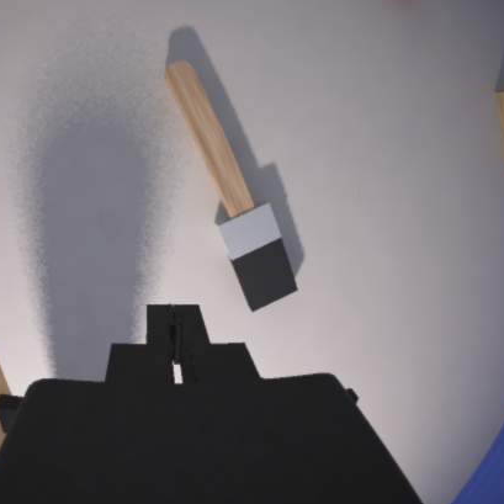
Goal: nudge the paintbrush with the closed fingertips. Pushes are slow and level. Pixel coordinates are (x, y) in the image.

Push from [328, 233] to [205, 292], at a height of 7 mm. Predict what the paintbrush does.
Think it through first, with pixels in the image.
In the image, it goes mostly left.
The center of mass is at [239, 207].
The push's line passes below the center of mass.
Pushing left, below the center of mass, turns it clockwise.
Answer: It slides, and turns clockwise by about 40° (seen from above).
